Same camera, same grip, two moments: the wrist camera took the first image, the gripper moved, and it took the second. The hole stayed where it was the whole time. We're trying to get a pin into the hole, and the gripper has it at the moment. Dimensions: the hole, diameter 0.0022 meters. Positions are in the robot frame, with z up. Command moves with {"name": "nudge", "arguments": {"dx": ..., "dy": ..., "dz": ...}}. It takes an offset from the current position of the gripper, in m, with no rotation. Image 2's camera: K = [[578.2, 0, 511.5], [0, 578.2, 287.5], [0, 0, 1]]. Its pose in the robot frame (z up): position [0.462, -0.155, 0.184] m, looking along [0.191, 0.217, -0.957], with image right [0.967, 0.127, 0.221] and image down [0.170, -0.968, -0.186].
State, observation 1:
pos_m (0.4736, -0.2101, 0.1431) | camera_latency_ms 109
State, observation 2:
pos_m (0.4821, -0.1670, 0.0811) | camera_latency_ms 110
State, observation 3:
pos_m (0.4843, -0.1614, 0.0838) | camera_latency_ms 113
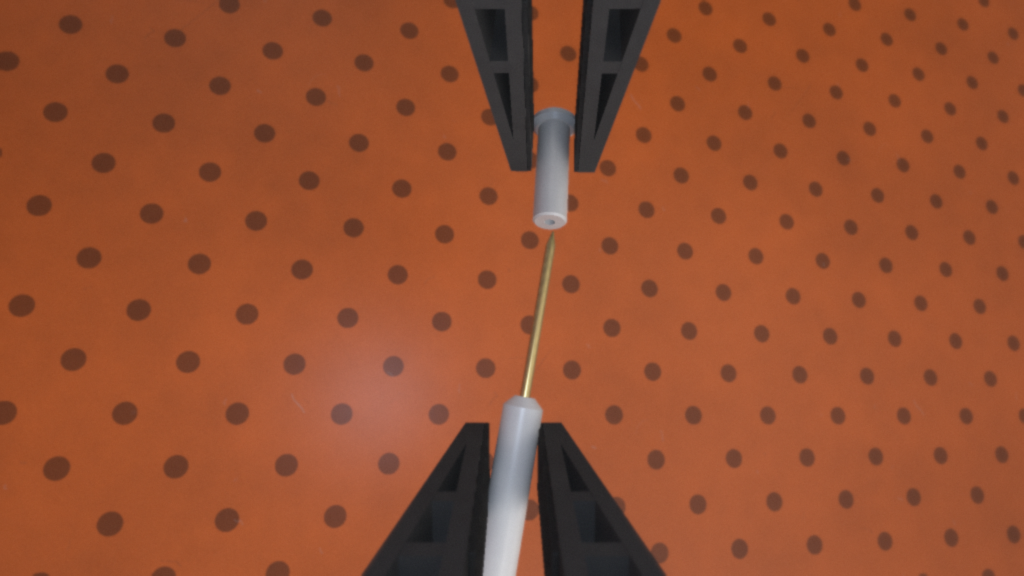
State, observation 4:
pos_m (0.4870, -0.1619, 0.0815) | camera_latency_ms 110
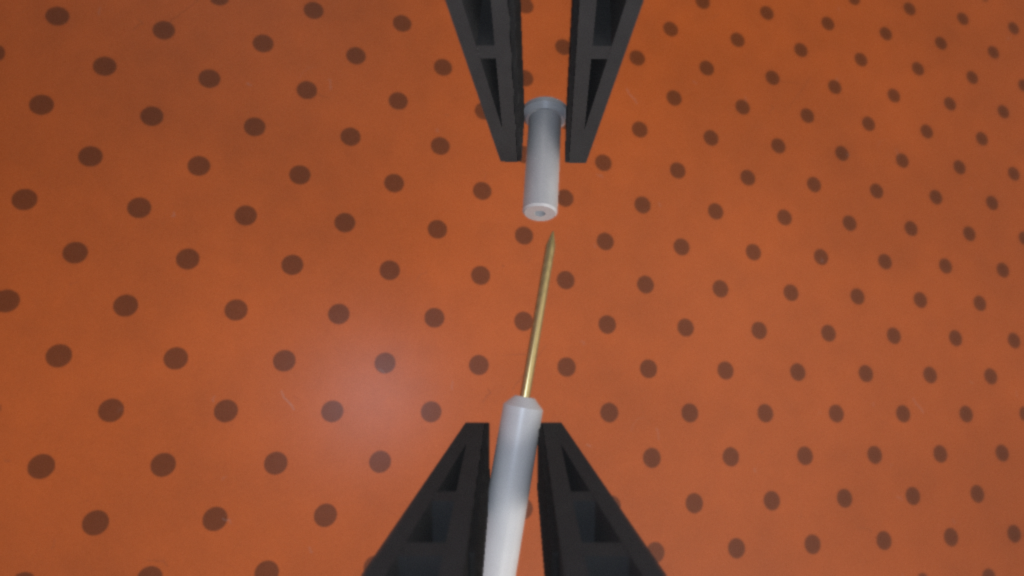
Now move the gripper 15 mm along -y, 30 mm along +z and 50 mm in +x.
{"name": "nudge", "arguments": {"dx": 0.0500, "dy": -0.0150, "dz": 0.0300}}
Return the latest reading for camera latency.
110 ms
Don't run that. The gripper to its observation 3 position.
{"name": "nudge", "arguments": {"dx": -0.0027, "dy": 0.0005, "dz": 0.0023}}
